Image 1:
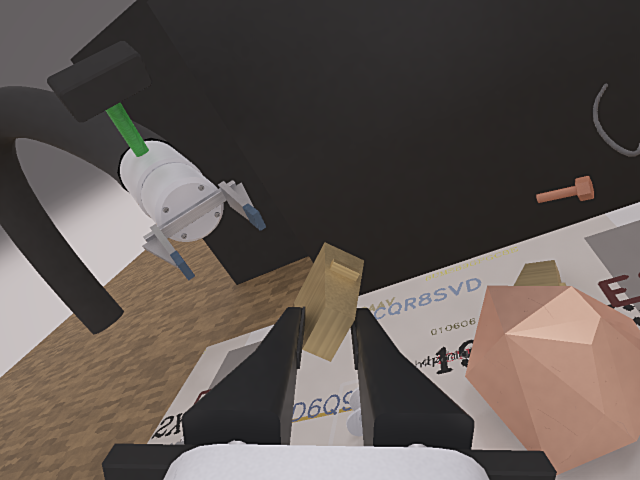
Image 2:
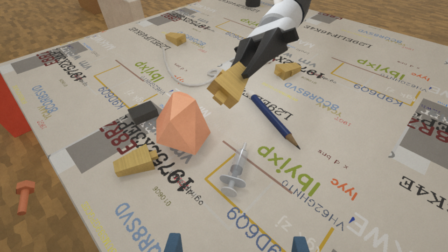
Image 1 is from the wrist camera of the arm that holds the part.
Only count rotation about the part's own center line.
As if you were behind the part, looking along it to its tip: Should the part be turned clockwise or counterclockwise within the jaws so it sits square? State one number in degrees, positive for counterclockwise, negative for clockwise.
26
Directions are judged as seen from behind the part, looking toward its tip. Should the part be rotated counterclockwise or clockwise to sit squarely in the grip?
counterclockwise
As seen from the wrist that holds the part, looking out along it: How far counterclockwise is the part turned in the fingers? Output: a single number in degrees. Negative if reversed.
-26
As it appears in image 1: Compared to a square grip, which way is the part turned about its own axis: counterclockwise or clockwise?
clockwise
